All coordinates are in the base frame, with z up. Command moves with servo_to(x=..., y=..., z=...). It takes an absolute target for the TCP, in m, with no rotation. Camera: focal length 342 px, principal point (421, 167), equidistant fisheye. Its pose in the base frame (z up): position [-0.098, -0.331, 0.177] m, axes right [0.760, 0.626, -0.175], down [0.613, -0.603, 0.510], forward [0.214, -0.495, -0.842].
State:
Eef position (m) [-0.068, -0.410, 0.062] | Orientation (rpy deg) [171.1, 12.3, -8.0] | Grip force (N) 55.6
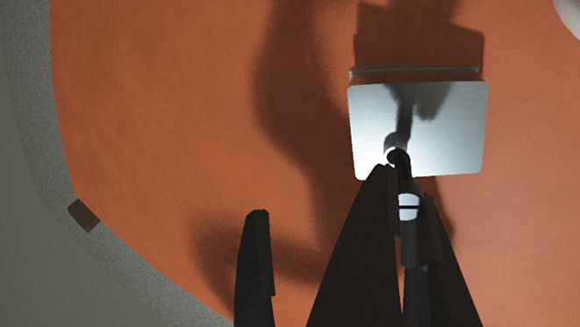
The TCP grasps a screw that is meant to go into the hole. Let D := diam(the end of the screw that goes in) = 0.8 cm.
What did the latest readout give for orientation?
[171.1, 12.3, -8.0]
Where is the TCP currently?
[-0.068, -0.410, 0.062]
